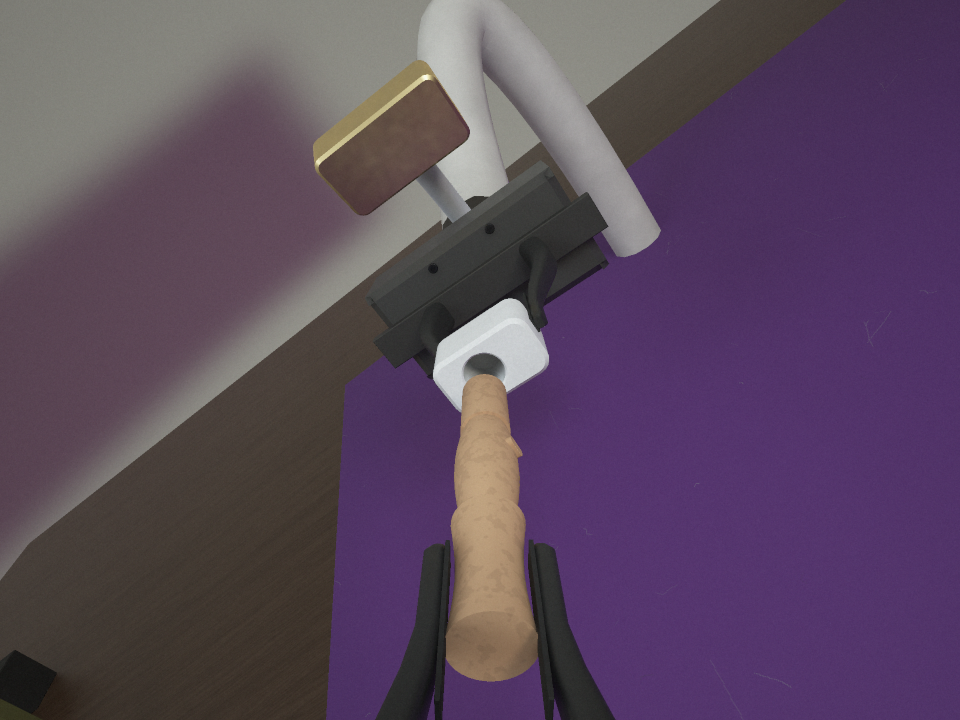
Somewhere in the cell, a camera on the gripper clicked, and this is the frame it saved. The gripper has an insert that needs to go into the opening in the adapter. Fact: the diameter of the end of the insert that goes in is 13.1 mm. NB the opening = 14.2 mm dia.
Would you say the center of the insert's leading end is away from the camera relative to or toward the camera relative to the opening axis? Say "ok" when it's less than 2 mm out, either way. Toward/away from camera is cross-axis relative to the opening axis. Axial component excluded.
toward
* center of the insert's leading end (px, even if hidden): (484, 393)
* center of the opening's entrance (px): (484, 373)
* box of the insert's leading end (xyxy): [463, 374, 505, 411]
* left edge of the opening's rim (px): (463, 374)
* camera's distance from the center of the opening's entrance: 19.3 cm
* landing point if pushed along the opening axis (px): (483, 362)
